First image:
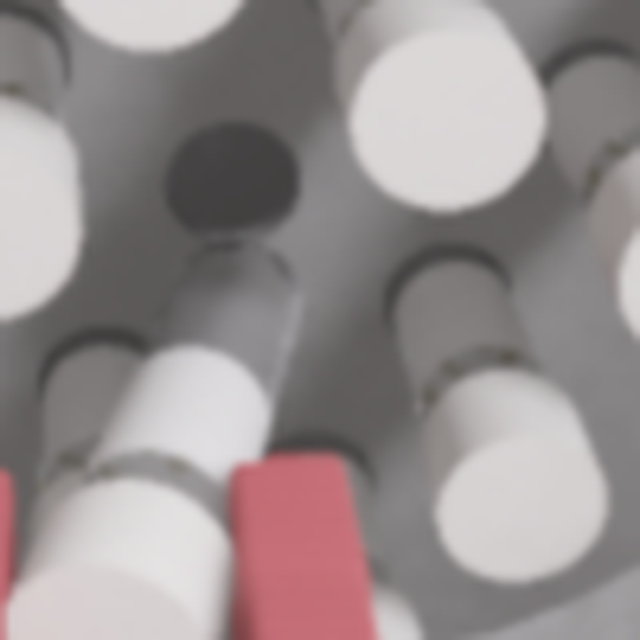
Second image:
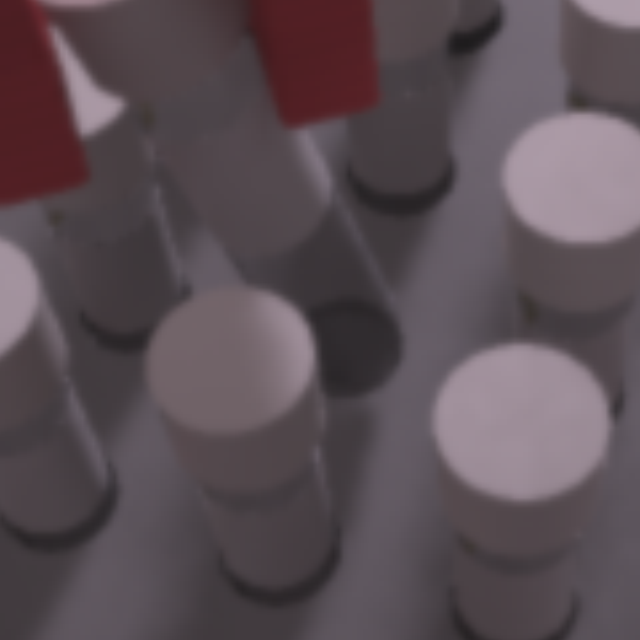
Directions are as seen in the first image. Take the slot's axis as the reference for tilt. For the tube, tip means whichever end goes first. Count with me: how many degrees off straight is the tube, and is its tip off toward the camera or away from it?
5 degrees, away from the camera.
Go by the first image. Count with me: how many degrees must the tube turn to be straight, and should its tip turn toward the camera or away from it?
5 degrees, toward the camera.
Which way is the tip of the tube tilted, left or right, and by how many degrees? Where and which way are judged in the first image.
Right, 12 degrees
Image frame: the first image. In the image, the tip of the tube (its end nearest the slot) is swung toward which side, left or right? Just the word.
right
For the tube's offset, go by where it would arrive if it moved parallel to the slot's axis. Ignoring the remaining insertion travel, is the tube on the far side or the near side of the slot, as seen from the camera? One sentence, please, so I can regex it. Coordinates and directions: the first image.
It is on the far side.
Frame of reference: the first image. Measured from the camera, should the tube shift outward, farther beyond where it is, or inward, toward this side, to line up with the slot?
Inward
